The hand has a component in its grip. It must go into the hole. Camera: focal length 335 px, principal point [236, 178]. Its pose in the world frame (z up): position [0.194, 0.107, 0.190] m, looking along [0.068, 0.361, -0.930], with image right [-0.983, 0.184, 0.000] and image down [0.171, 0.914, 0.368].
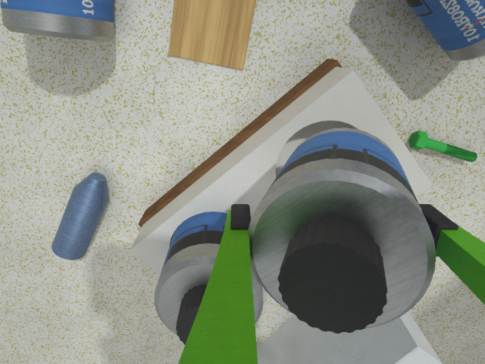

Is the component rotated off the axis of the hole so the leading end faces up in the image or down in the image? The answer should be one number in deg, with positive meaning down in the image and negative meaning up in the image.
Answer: 2

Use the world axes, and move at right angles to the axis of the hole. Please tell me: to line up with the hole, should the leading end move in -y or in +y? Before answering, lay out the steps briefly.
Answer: Move right ≈ 0.0 mm, along [-0.98, 0.18, 0.00]
Move down in the image ≈ 2.9 mm, along [0.18, 0.98, 0.00]
y: 0.0 × 0.18 + 2.9 × 0.98 = 2.8 mm
So: +y

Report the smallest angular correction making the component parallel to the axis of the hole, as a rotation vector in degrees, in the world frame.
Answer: [-5, -17, 0]

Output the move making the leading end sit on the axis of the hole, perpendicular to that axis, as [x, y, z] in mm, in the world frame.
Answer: [0.5, 2.8, 0.0]

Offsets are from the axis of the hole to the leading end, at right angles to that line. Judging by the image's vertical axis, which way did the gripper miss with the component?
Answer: Up

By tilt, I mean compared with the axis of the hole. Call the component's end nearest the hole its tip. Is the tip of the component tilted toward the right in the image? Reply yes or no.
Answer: yes

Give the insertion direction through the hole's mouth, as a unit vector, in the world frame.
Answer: [0.00, 0.00, -1.00]

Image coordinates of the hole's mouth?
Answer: [325, 169]

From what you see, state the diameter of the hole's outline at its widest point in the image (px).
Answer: 102 px

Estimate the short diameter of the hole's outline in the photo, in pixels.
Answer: 91 px

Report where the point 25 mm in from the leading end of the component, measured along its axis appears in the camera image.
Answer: [338, 208]

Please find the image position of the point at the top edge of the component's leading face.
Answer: [346, 132]

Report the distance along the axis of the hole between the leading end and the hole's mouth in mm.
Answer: 23.2 mm

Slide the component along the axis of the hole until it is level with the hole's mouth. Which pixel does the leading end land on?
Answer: [326, 164]

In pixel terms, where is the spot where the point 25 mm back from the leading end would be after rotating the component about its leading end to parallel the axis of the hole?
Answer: [362, 212]
